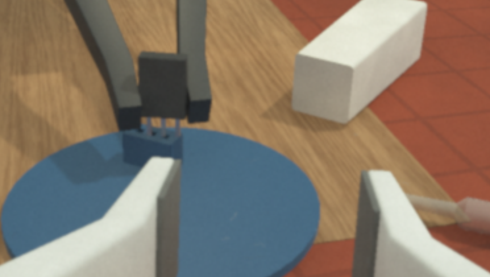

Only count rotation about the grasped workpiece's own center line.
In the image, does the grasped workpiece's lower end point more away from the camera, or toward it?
away

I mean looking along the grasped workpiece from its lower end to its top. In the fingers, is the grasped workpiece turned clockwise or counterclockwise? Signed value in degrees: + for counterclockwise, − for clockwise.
19

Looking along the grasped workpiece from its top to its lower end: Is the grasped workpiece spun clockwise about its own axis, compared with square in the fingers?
yes
